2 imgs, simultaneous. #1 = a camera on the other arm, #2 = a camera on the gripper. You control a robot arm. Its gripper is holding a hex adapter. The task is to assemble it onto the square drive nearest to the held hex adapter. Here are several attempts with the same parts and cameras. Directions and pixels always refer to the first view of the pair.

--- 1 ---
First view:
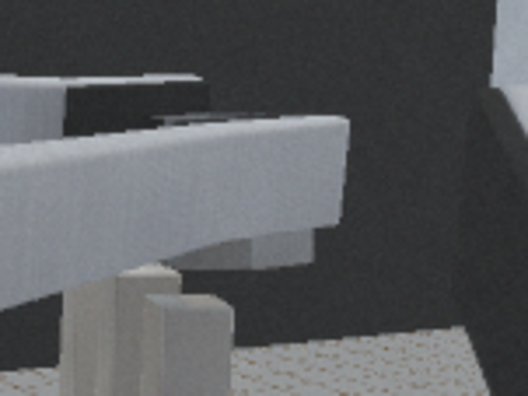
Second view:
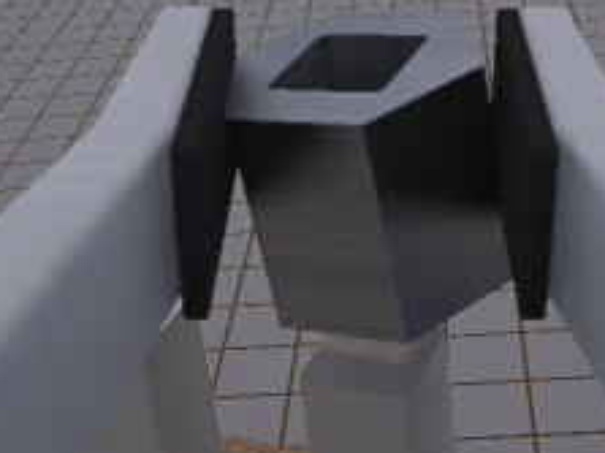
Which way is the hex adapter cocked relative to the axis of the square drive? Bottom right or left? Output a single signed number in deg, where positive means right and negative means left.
4
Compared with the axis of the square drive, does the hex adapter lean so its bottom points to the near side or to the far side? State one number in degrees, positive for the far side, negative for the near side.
-3
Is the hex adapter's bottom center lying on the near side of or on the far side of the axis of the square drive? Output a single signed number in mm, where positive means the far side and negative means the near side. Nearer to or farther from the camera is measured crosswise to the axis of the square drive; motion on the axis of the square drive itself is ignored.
1.7
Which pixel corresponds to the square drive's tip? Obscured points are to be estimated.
(189, 302)
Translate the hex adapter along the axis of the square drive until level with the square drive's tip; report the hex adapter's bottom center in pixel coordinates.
(226, 302)
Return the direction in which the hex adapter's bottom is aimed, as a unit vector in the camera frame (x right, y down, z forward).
[0.02, 1.00, 0.04]

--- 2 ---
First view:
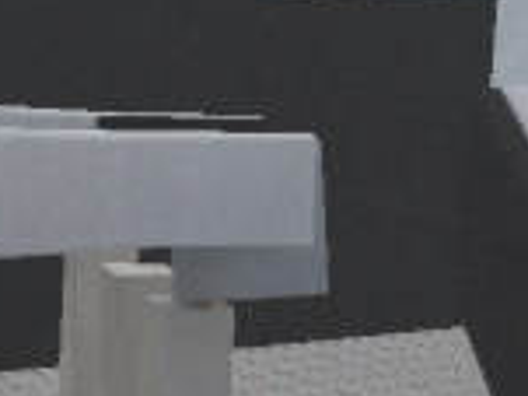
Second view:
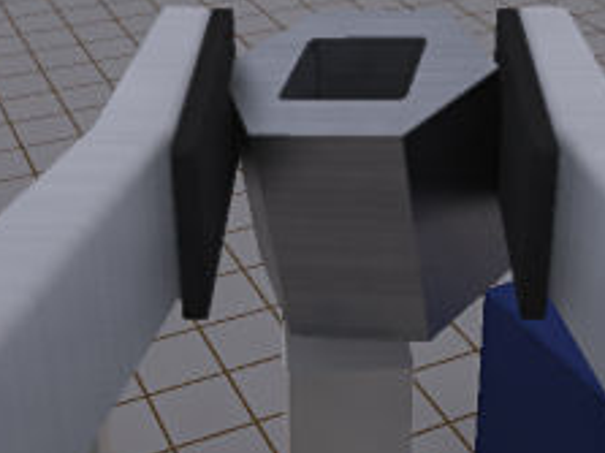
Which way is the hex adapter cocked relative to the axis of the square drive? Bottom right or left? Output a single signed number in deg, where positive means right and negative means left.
6
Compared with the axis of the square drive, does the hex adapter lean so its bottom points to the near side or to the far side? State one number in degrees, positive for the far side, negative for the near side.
-7
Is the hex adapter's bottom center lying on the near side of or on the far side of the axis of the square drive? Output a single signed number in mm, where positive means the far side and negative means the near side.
-2.2
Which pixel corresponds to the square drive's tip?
(189, 302)
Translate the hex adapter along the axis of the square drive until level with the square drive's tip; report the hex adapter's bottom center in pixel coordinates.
(250, 308)
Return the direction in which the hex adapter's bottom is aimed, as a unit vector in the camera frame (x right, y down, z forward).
[0.05, 1.00, -0.03]

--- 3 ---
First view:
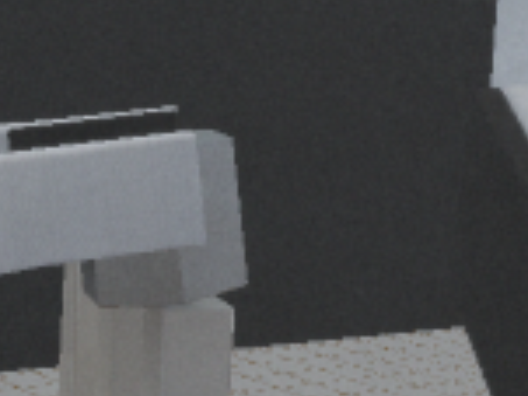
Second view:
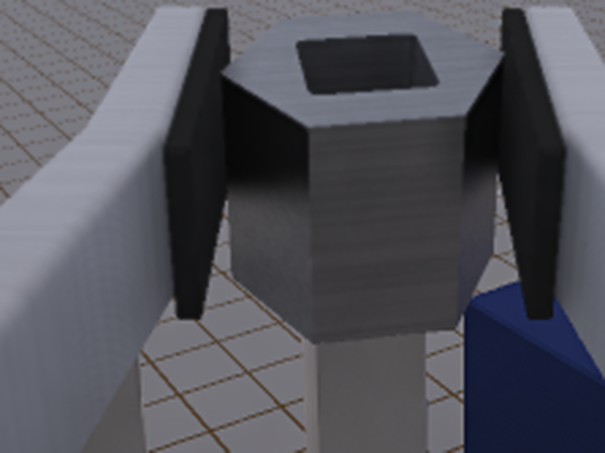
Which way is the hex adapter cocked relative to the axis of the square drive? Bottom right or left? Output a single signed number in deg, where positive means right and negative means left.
9
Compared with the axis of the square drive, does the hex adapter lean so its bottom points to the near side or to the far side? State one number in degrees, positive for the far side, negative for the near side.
2
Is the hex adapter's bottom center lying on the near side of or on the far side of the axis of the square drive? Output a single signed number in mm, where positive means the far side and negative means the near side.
-1.0
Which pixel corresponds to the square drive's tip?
(189, 302)
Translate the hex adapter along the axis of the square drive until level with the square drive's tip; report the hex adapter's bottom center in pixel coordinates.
(163, 301)
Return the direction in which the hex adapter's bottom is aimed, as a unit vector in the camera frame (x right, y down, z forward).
[0.11, 0.98, 0.13]

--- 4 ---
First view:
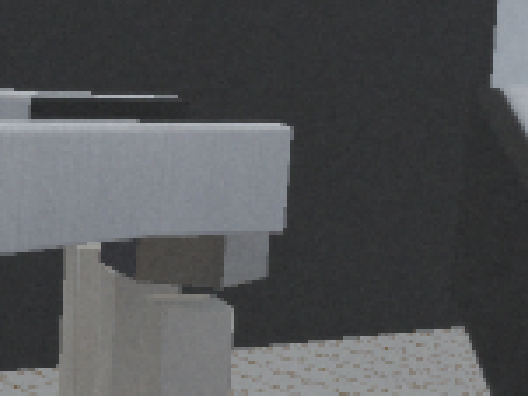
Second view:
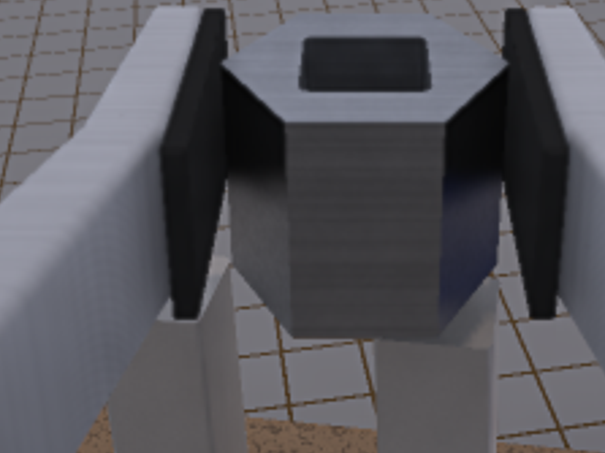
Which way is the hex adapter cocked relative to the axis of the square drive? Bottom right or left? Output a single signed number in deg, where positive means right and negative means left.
-1
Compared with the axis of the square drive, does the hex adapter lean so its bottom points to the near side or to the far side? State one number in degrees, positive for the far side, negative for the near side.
2
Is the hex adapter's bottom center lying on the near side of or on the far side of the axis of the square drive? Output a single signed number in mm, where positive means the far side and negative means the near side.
8.2
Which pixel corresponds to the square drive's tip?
(189, 302)
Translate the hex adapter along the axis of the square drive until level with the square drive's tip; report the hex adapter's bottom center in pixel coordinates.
(181, 292)
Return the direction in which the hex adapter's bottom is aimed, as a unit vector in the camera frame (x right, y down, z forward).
[-0.06, 0.99, 0.13]

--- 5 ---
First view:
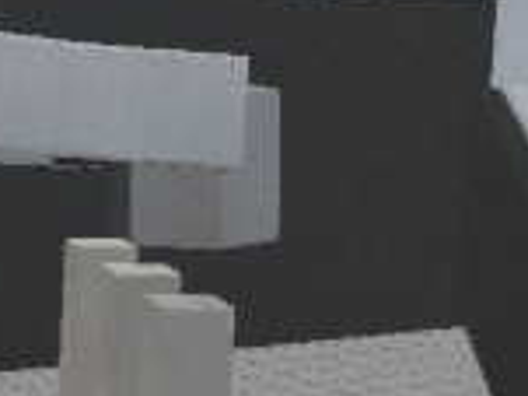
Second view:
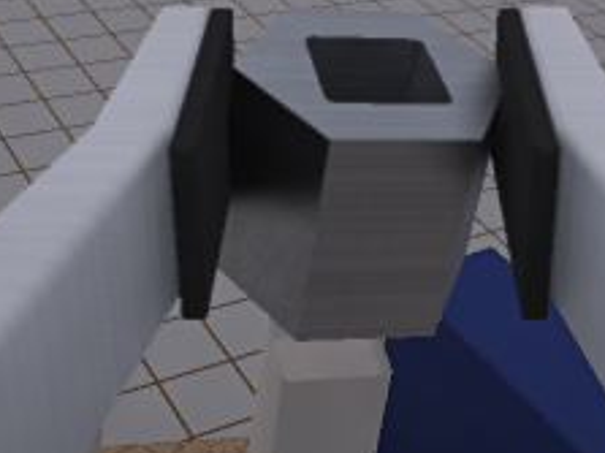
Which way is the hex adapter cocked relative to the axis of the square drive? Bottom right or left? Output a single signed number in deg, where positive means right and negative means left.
3
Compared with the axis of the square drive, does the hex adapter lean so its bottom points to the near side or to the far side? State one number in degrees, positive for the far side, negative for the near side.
1
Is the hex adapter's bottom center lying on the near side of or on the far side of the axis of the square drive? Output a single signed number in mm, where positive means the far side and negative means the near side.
-0.1
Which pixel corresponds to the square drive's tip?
(189, 302)
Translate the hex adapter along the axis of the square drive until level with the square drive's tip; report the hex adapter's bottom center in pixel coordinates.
(189, 302)
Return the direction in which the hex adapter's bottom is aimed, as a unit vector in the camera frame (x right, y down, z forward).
[0.00, 0.99, 0.11]
